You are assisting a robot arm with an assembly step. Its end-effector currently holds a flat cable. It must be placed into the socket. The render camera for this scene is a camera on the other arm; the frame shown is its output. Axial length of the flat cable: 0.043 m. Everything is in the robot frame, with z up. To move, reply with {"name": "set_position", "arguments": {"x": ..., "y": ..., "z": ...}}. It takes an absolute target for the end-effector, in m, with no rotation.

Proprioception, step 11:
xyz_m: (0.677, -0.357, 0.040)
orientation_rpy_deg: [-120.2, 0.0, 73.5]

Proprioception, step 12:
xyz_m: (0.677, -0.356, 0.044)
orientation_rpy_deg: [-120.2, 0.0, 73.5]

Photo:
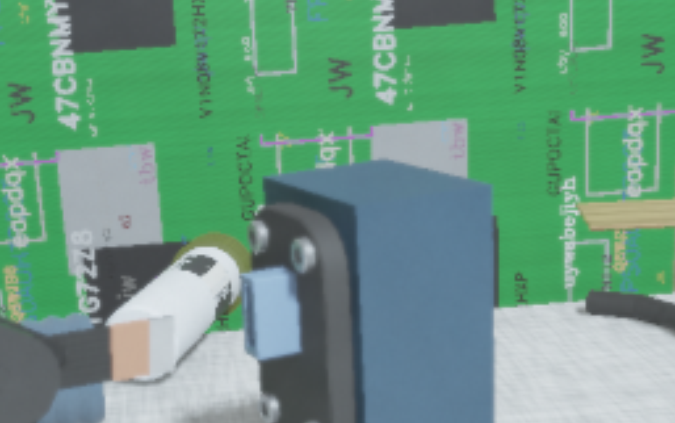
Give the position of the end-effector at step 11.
(0.677, -0.357, 0.040)

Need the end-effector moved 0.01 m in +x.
{"name": "set_position", "arguments": {"x": 0.687, "y": -0.356, "z": 0.044}}
